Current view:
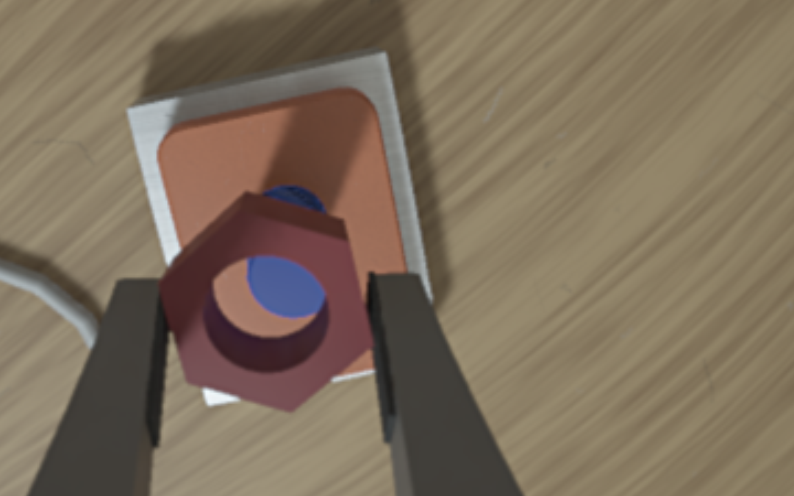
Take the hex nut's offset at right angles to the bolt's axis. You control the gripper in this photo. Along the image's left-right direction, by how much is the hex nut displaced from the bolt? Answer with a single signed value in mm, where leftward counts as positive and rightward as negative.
+3.9 mm
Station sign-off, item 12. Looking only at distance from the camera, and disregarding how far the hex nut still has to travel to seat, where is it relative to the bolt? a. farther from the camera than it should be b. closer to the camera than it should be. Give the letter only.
b
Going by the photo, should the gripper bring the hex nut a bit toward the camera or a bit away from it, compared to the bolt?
A bit away from the camera, 4.0 mm.
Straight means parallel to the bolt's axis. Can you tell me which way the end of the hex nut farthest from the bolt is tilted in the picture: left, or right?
Left
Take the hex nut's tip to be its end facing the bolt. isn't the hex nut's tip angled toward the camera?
no
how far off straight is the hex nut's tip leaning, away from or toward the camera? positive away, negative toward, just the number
+5.2°
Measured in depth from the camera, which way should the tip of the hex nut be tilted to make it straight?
Toward the camera
